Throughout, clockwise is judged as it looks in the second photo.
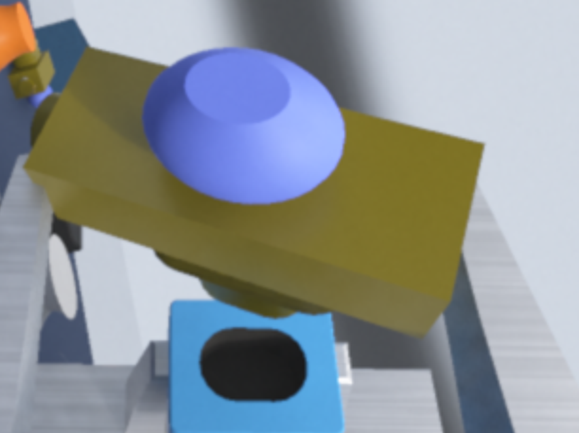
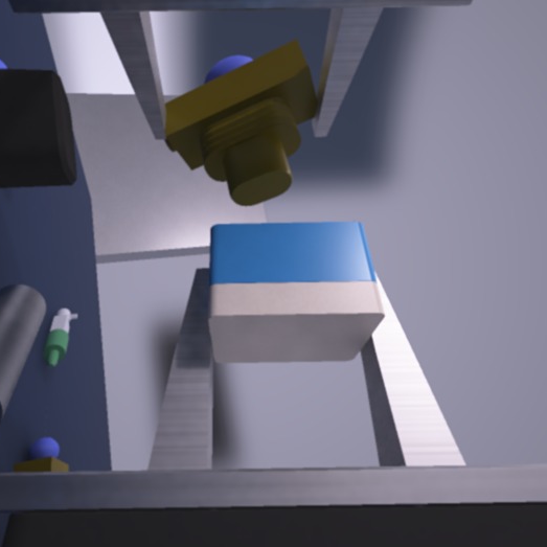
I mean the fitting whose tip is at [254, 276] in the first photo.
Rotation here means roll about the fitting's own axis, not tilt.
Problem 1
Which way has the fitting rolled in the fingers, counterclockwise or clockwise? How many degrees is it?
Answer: counterclockwise, 21°
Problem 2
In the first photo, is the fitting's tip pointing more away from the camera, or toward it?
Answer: away
